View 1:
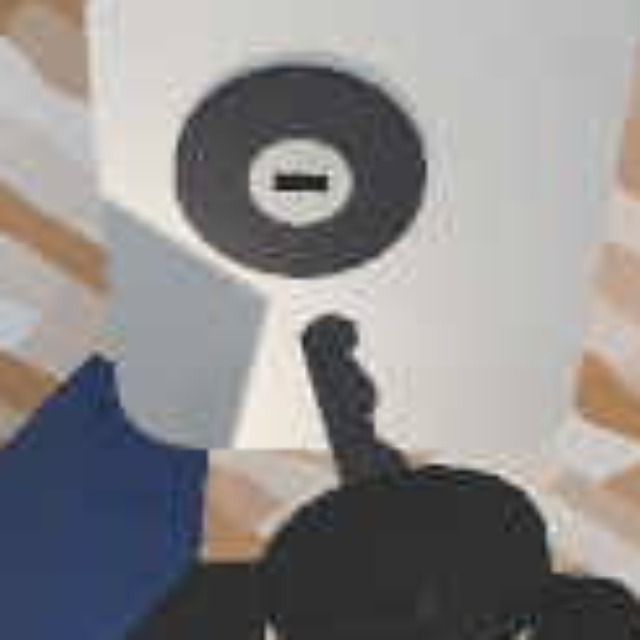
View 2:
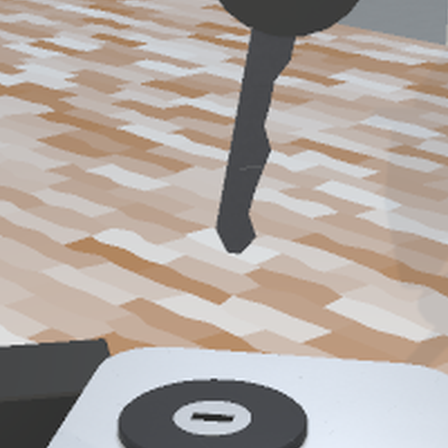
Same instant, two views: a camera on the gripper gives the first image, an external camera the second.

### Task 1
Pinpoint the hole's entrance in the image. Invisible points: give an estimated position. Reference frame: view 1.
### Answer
(300, 182)
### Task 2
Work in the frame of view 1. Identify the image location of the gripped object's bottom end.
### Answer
(326, 324)
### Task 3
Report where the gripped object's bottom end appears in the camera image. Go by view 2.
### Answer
(233, 252)
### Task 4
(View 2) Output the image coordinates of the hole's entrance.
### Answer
(212, 417)
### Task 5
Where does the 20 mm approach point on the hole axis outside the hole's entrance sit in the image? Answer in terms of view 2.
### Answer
(211, 301)
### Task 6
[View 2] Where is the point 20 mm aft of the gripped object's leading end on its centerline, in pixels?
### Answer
(257, 119)
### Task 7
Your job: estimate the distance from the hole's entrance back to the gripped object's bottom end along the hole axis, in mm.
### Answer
27.8
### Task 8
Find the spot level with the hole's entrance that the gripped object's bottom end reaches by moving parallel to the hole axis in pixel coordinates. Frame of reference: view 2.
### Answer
(232, 416)
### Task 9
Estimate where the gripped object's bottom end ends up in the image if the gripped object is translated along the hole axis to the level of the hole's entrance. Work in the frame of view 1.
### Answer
(326, 175)
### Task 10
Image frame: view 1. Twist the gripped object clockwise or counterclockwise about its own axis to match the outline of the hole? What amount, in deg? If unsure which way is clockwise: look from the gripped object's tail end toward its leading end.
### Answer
Unclear from this view: probably between 32.0° clockwise and 4.0° clockwise. A closer look or another angle would help.
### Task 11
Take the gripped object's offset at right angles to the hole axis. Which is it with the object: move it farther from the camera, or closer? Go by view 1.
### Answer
Move it farther from the camera, 1.2 mm.
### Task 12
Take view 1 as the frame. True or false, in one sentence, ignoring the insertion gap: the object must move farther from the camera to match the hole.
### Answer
True, it must move farther from the camera.
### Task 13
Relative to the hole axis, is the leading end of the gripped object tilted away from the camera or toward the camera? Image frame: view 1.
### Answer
away
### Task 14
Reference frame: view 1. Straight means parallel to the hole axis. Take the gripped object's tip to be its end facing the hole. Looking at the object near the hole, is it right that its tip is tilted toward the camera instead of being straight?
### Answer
No
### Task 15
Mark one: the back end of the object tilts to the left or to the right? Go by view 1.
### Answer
right
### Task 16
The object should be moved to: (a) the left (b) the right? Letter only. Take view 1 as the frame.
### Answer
a
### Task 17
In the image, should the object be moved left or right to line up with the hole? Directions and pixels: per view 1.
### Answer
Left
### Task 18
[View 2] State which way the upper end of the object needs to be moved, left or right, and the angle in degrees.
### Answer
Left, 10.6 degrees
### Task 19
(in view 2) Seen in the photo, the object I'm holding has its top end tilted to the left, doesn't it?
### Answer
No
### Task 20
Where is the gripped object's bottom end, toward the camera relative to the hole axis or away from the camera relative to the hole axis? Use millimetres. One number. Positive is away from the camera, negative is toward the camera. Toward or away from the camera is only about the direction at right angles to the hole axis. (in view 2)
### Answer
+0.6
